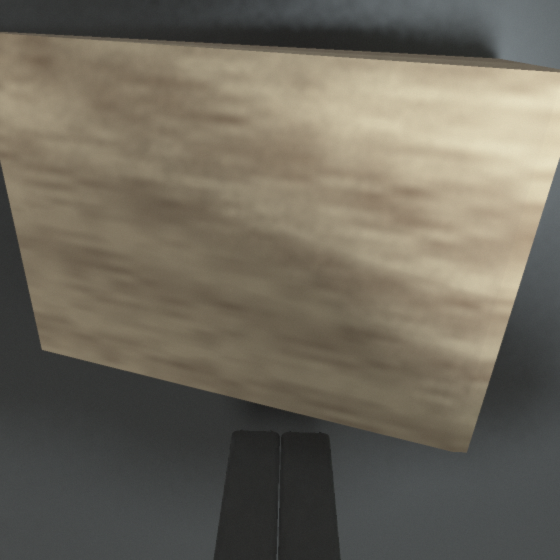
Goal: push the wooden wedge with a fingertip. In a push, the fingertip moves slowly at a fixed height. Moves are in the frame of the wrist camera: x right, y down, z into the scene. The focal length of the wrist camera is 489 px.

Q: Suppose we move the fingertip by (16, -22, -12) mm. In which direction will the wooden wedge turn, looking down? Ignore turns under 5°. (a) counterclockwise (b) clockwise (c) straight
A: a
